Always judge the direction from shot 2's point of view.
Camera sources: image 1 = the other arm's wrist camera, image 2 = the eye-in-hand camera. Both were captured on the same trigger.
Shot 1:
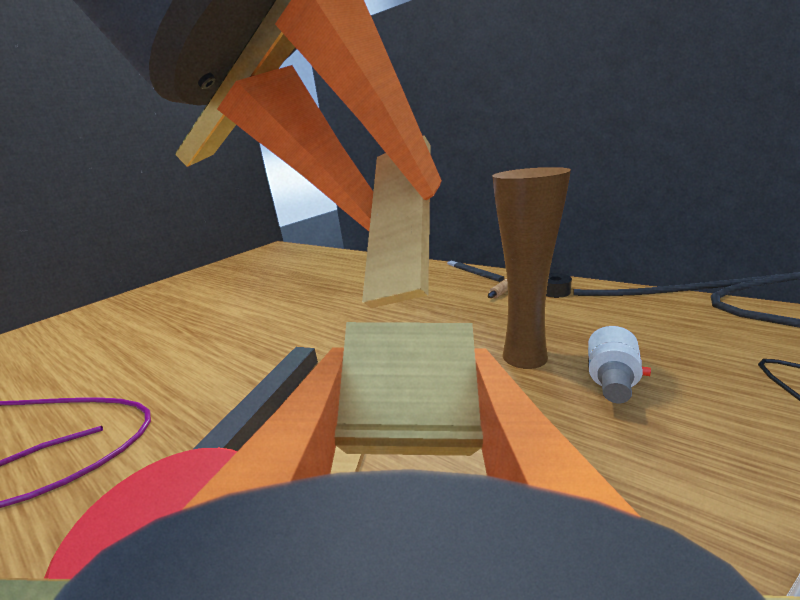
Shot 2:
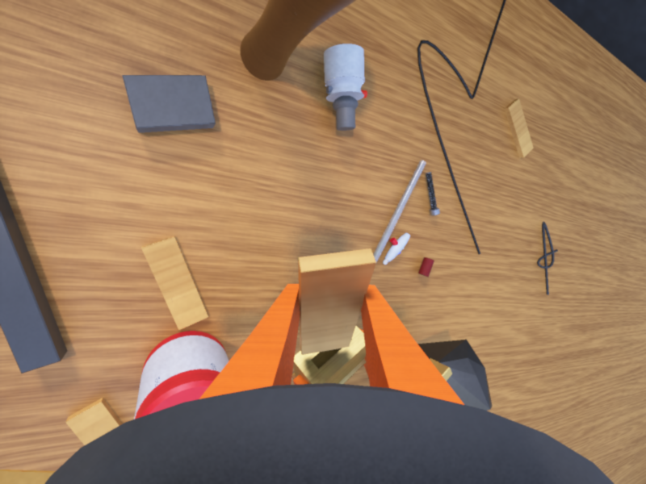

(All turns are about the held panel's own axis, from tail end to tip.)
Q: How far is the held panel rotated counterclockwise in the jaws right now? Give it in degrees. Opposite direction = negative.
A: 12
